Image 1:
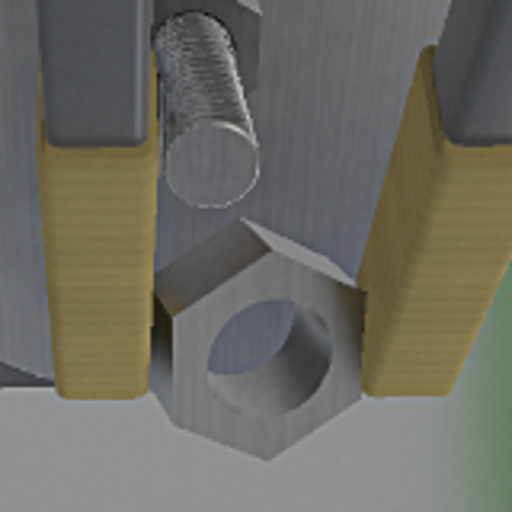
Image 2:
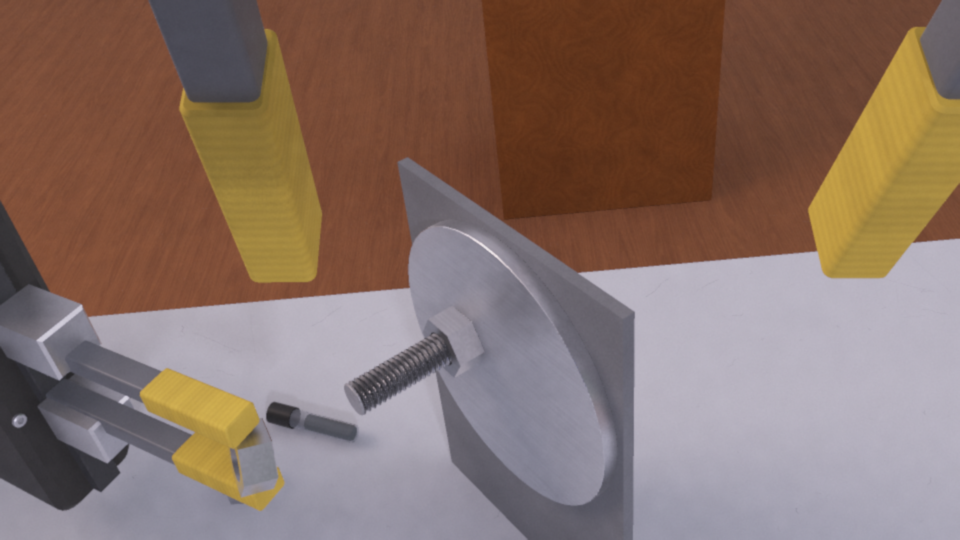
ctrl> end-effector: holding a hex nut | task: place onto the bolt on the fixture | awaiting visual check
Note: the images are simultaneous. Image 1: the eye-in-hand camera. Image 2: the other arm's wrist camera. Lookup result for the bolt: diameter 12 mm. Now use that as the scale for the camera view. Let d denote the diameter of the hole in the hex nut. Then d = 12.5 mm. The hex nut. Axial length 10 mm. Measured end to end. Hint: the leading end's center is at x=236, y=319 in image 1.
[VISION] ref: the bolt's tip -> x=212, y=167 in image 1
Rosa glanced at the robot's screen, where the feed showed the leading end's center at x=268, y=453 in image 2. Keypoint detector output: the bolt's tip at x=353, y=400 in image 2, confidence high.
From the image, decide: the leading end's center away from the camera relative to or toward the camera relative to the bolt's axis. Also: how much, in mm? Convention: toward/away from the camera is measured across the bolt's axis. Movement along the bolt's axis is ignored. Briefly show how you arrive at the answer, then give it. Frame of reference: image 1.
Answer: Image 1: leading end at x=236, y=319, bolt at x=212, y=167
Image 2: leading end at x=268, y=453, bolt at x=353, y=400
Let g be the gap along the axis, d the offset away from image 1's camera, and s the offset to the right in image 1
s ≈ -0.4 mm
In image 1 it looks 15.5 mm out along the axis: 0.47 g + 0.88 d = 15.5
In image 2 it looks 29.6 mm out along the axis: 0.97 g - 0.2 d - 0.14 s = 29.6
Solving: g = 30.7 mm, d = 1.2 mm
Answer: 1.2 mm away
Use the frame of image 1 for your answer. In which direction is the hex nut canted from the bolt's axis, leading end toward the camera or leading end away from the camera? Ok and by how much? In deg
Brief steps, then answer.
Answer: Leading end at x=236, y=319
10 mm back along its center line: x=269, y=359
If it were straight, that would be at x=246, y=377
The difference has a component of 11.7 px toward the camera
At about 8.39 px/mm, that's 11.7 / 8.39 = 1.4 mm
Its rear end leans asin(1.4 / 10) = 8° that way, so its leading end points away from the camera
Answer: 8° away
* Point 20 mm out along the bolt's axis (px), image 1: x=228, y=253
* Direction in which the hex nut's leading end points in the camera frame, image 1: [-0.24, -0.42, 0.87]
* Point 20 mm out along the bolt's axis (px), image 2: x=297, y=432
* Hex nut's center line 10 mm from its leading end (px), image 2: x=235, y=461
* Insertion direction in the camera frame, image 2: [0.80, -0.44, 0.42]
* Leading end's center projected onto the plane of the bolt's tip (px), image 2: x=355, y=402
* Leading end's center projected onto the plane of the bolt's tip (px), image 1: x=210, y=176
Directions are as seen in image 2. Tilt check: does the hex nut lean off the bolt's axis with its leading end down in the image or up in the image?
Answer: Down
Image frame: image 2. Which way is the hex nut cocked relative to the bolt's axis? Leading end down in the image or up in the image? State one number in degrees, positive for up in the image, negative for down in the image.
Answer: -16
